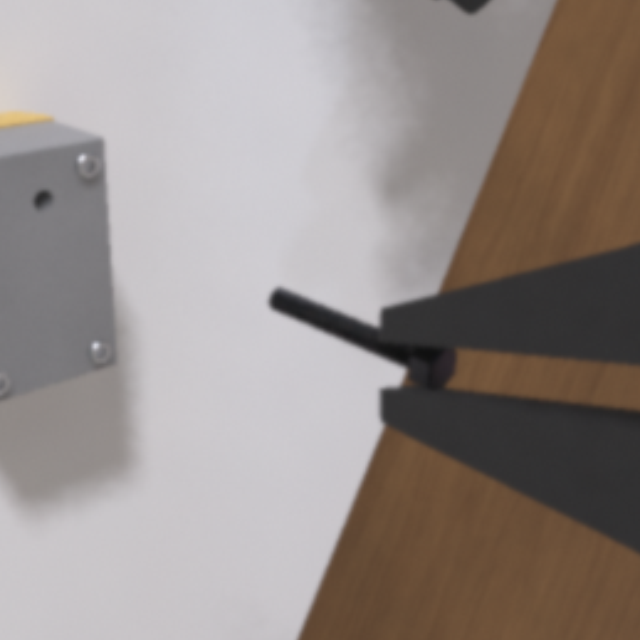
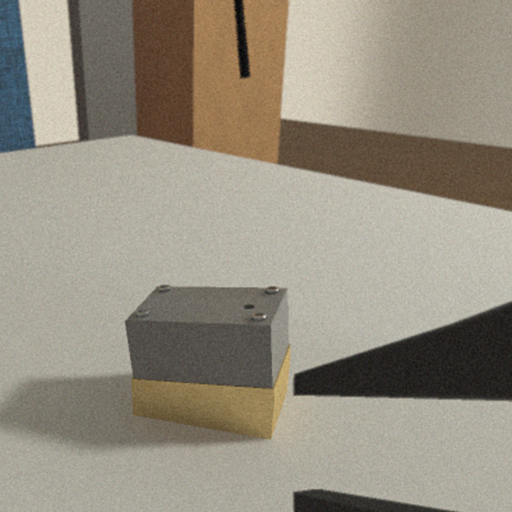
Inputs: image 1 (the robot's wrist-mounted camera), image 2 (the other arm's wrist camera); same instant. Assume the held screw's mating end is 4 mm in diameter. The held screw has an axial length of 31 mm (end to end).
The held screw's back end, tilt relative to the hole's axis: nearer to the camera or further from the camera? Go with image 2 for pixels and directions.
nearer

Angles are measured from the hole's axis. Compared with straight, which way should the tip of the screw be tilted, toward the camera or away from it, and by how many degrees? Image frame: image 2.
Toward the camera, 5°

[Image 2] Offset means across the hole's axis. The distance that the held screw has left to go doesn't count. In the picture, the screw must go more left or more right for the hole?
More left

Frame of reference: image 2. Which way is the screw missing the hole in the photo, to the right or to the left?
It's missing it to the right.

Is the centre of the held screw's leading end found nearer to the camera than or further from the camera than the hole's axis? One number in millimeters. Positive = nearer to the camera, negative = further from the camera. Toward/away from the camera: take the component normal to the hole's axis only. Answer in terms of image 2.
0
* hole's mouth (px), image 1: (43, 200)
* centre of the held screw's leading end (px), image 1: (276, 298)
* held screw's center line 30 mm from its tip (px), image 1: (436, 366)
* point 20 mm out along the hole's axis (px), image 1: (87, 221)
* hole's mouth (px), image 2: (248, 306)
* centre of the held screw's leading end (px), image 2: (245, 77)
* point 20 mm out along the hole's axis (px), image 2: (246, 257)
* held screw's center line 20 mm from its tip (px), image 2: (238, 7)
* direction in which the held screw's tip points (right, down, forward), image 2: [0.18, 0.82, 0.54]
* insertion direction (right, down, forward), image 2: [0.11, 0.87, 0.48]
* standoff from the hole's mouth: 81 mm
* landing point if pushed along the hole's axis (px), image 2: (254, 306)
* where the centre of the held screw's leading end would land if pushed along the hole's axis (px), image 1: (42, 191)
